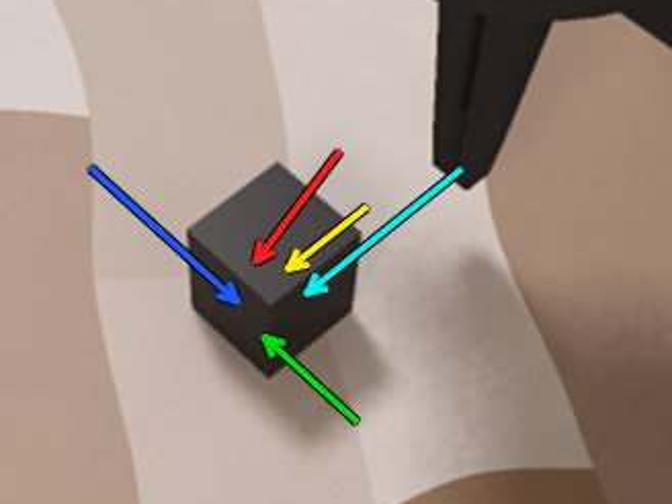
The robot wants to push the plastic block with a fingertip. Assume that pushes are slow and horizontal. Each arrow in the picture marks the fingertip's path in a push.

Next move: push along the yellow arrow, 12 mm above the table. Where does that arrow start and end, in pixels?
From (365, 208) to (288, 268)

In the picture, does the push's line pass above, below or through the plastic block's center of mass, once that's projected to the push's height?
Through it

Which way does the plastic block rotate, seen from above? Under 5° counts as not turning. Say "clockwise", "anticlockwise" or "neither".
neither
